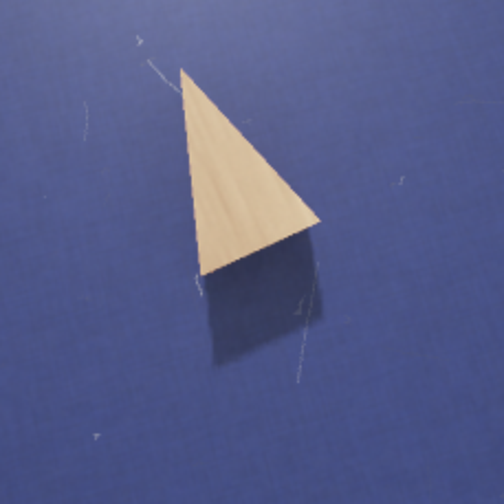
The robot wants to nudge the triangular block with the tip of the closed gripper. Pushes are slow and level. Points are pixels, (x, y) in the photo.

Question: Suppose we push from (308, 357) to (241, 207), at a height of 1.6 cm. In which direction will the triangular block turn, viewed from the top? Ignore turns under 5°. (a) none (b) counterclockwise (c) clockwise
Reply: a
